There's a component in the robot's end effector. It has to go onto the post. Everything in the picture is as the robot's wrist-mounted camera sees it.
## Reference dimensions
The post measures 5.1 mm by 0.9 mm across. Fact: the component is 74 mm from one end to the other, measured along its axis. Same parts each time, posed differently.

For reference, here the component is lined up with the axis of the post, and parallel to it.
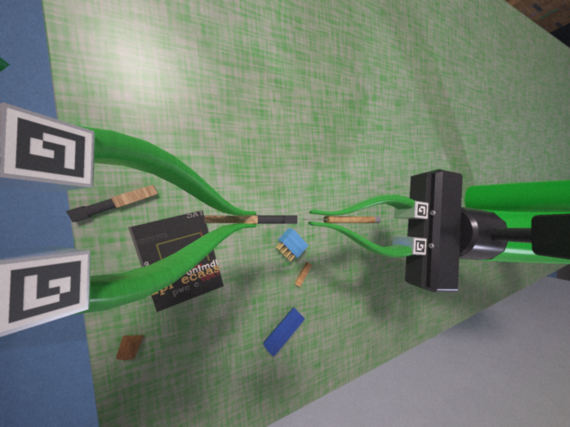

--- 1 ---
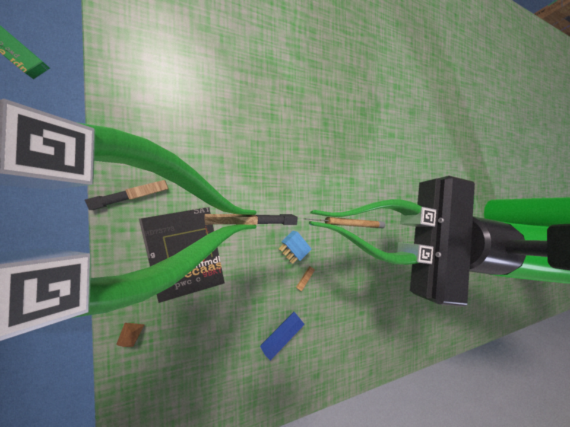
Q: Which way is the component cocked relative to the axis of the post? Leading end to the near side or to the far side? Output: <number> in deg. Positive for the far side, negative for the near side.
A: 4

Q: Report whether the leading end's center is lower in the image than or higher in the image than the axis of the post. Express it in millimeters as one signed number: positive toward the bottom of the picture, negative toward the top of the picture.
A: 1.2
